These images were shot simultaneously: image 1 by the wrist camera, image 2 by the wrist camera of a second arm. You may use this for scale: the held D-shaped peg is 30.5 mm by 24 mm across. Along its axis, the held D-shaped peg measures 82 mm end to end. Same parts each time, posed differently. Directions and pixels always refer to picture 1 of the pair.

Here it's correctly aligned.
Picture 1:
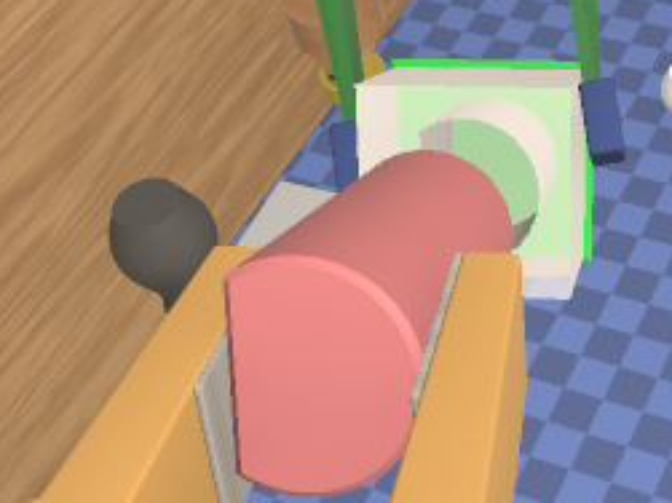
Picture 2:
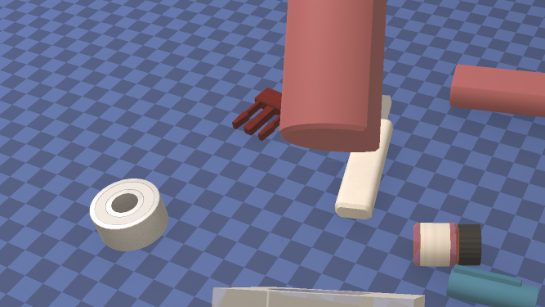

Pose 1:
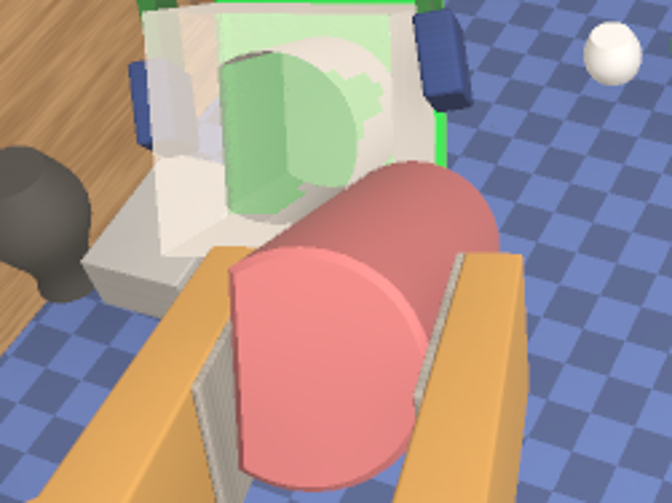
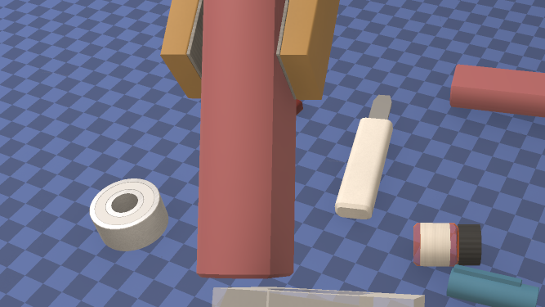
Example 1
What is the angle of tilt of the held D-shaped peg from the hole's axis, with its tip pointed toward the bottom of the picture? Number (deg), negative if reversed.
+2.1
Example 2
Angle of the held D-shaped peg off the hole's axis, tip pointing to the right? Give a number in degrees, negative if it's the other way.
-2.2
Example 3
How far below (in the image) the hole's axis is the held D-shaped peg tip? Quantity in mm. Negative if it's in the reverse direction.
+18.4
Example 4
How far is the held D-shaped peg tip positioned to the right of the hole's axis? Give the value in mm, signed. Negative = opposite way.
+26.0
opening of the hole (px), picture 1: (271, 139)

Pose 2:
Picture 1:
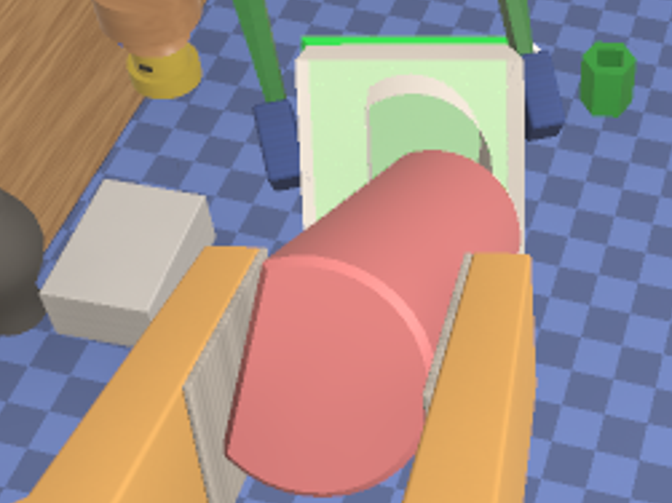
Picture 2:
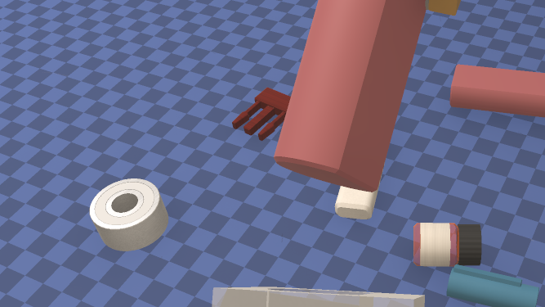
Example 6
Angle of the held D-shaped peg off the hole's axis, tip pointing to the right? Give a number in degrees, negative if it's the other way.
+12.5
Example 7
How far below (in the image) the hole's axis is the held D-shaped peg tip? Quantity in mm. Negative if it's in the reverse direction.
+6.0
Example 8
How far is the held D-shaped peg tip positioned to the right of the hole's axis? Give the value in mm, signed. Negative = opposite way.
+3.3
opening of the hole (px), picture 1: (413, 172)

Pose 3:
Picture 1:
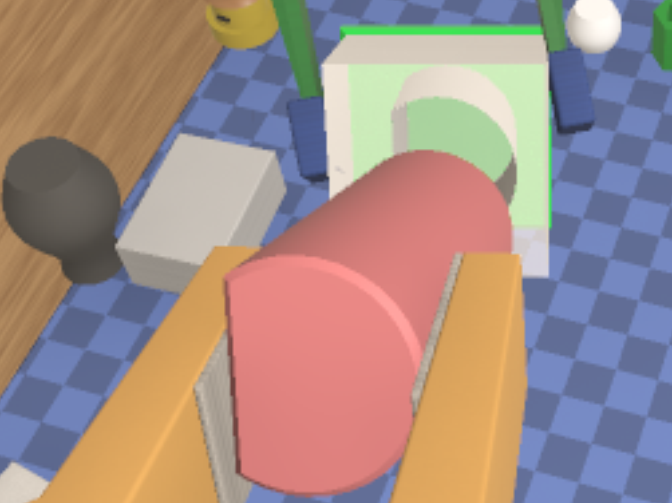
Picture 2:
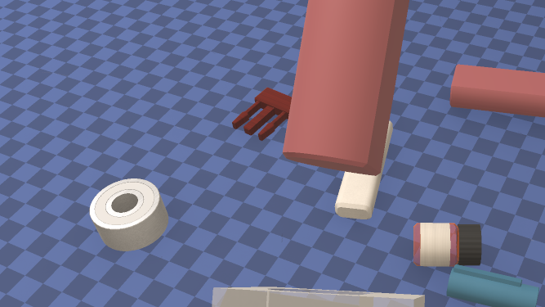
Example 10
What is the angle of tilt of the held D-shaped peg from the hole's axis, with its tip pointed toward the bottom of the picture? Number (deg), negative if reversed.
+4.3
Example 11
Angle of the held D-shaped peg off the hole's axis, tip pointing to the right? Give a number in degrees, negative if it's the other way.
+7.3
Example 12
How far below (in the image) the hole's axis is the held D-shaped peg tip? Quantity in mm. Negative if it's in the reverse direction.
+2.9
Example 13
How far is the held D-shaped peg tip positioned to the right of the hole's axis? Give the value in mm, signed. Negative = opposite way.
-0.1
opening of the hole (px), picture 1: (439, 173)
